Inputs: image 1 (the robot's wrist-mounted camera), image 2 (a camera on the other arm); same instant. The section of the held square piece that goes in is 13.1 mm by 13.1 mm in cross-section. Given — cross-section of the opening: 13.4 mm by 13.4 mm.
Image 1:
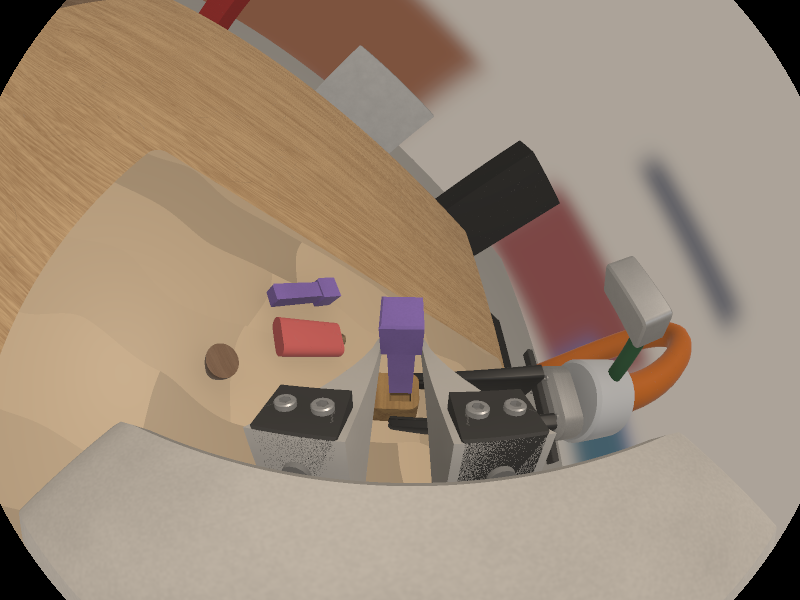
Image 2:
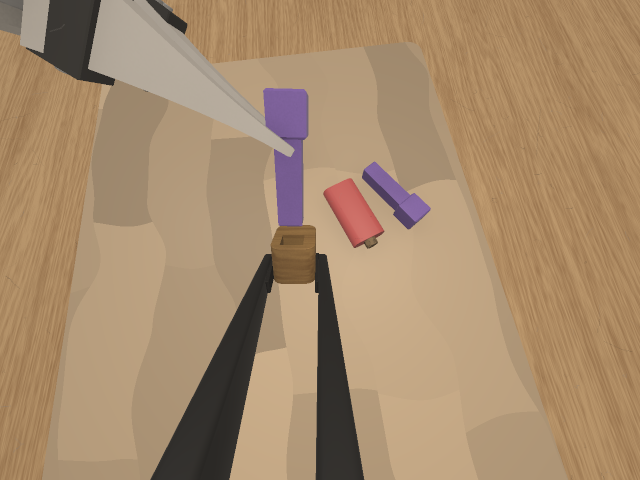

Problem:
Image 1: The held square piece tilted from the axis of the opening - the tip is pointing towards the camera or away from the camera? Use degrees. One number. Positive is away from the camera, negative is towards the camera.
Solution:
-1.3
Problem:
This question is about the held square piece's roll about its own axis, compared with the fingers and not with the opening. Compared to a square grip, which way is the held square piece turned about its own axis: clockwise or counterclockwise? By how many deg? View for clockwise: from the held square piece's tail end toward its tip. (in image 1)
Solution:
0.0°
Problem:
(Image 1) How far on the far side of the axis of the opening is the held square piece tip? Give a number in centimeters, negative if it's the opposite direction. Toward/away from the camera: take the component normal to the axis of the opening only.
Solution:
0.00
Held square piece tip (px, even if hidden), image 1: [400, 383]
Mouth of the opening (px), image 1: [400, 391]
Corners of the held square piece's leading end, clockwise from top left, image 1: [391, 375], [410, 375], [410, 392], [390, 392]
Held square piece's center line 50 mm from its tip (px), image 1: [401, 332]
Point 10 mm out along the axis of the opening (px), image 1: [400, 384]
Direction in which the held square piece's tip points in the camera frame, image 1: [-0.01, 0.71, 0.71]
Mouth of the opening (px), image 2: [292, 239]
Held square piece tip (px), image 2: [291, 222]
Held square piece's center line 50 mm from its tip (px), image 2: [288, 125]
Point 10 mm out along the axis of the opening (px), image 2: [291, 223]
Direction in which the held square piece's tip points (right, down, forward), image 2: [-0.02, 0.89, 0.45]
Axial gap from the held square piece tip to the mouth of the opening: 1.09 cm
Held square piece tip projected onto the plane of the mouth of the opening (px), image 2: [292, 239]
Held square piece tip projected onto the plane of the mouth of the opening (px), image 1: [400, 391]
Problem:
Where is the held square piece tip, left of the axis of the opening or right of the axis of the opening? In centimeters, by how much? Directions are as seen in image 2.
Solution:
0.00 cm
